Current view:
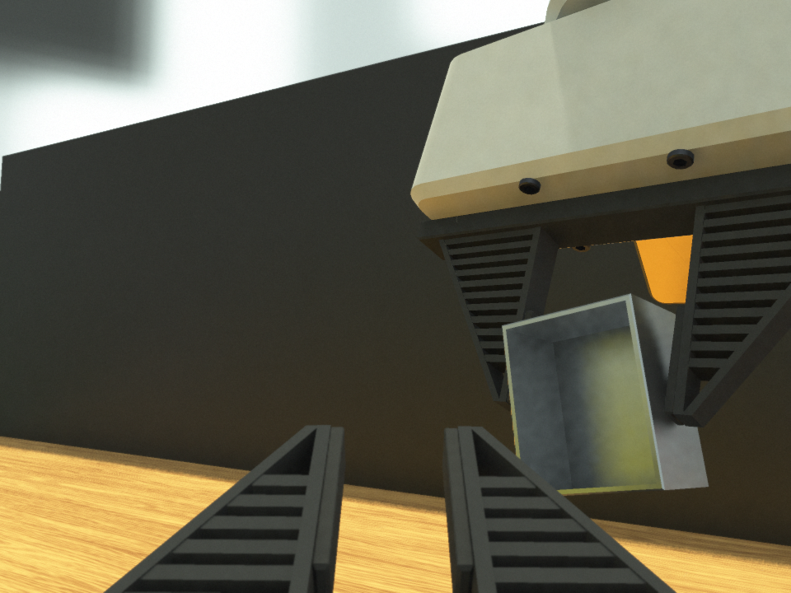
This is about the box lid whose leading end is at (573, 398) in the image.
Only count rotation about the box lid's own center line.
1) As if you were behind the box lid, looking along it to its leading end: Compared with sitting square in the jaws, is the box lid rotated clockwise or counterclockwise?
Clockwise
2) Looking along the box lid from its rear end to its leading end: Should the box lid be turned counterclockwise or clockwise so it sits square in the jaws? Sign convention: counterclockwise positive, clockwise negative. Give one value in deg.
+11
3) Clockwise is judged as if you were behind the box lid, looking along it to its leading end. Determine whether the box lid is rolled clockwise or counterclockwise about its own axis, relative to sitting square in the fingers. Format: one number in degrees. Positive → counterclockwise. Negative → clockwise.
-11
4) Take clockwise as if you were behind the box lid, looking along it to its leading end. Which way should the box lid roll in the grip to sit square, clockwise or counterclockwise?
Counterclockwise
